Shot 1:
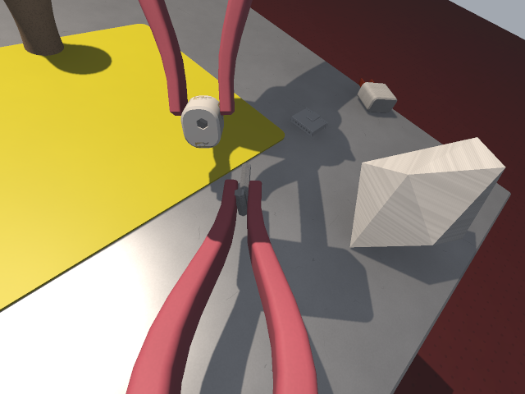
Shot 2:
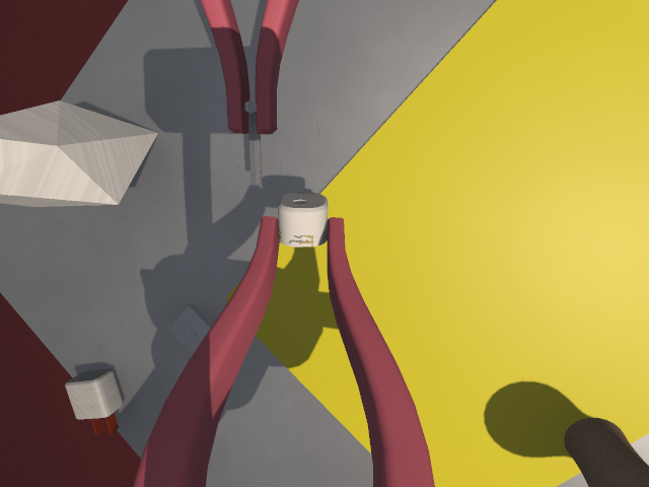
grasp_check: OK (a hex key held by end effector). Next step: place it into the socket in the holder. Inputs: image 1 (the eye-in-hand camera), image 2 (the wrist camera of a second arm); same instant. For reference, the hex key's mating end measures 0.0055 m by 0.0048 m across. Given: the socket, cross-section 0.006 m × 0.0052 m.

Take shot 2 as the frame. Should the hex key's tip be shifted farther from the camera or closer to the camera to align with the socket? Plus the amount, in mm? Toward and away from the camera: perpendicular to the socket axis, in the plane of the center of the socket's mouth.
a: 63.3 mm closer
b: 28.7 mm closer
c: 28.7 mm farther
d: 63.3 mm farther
b

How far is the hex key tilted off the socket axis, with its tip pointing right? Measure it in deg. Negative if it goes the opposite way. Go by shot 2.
-1

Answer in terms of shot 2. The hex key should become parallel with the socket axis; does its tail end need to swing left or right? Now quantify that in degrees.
1 degree left

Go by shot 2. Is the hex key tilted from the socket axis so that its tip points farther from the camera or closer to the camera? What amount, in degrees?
7 degrees closer

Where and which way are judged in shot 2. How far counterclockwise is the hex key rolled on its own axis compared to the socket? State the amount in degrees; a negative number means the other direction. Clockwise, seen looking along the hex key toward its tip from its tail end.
4

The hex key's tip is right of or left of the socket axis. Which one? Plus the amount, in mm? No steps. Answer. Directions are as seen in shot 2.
18.6 mm left

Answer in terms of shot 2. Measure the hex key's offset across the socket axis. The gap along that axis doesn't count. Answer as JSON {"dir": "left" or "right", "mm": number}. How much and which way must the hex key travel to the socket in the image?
{"dir": "right", "mm": 18.6}
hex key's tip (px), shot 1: (246, 165)
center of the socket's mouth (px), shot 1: (202, 123)
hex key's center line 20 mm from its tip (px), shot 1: (244, 190)
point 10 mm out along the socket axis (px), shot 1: (198, 132)
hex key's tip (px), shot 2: (256, 183)
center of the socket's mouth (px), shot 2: (299, 201)
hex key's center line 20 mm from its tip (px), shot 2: (254, 139)
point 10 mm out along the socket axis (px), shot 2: (299, 177)
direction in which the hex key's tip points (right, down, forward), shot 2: [-0.02, 0.95, 0.30]
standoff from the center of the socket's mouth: 0.4 mm
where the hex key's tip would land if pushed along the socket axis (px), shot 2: (256, 184)
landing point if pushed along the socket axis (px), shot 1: (246, 165)
